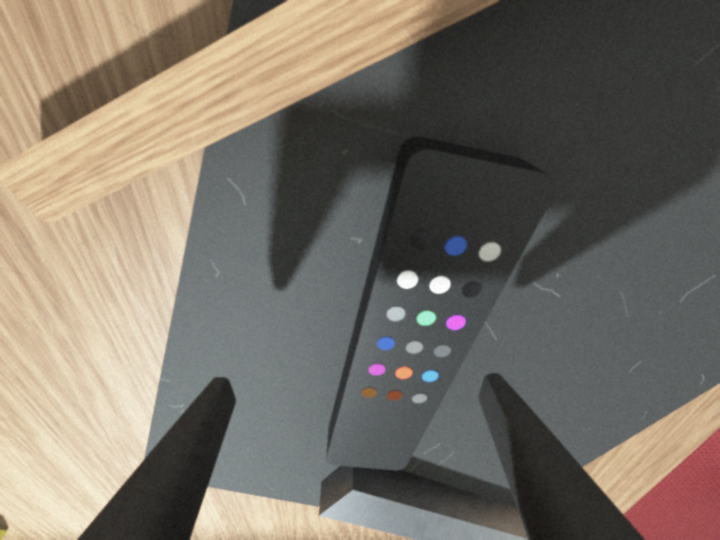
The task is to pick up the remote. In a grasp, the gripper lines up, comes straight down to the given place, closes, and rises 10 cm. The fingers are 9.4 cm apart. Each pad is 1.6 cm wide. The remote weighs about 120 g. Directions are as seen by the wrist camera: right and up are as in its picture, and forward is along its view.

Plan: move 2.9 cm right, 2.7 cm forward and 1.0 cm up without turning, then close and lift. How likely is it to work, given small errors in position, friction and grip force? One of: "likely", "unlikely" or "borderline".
likely

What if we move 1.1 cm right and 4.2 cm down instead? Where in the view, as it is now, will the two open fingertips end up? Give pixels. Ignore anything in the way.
[261, 501] and [510, 497]

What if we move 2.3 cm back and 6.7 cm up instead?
[203, 196] and [509, 194]

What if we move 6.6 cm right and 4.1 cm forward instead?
[395, 359] and [581, 357]

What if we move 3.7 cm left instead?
[134, 389] and [383, 386]
